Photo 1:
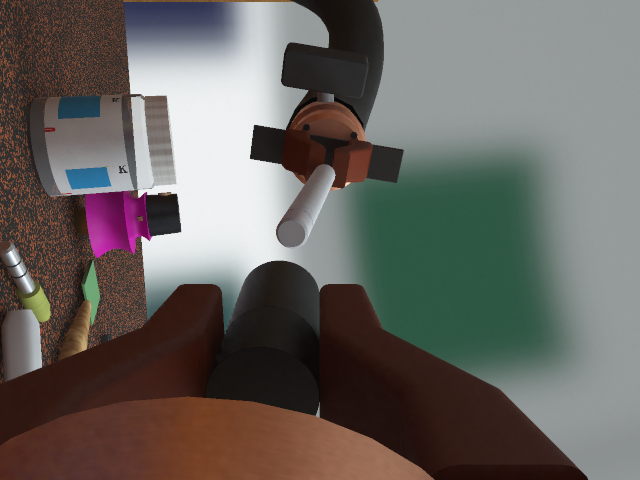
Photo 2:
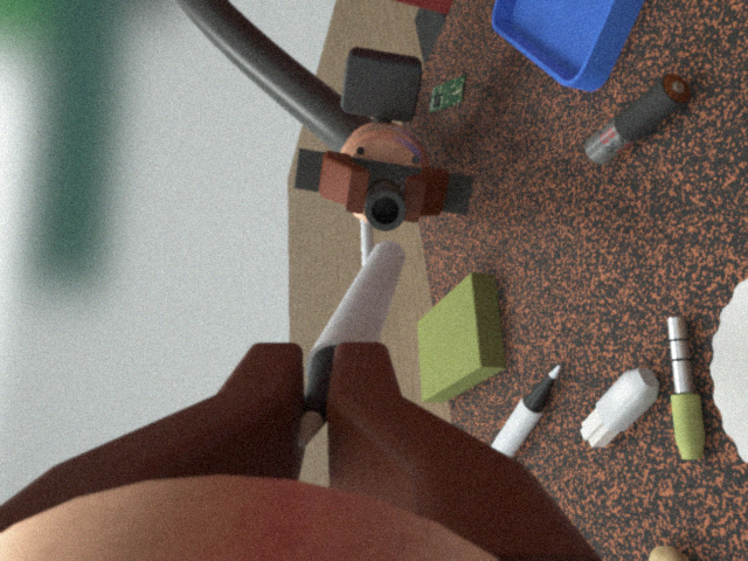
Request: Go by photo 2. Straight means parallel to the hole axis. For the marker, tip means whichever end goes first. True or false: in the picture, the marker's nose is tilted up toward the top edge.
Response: False
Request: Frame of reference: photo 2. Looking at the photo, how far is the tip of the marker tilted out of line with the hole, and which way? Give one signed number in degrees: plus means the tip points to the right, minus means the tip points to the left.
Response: 6.8°
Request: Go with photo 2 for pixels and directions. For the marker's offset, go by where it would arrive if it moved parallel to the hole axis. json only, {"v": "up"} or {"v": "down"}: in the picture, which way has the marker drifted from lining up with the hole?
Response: {"v": "down"}
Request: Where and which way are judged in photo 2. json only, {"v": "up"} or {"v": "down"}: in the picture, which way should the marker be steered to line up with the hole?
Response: {"v": "up"}
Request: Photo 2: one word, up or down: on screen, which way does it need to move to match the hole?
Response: up
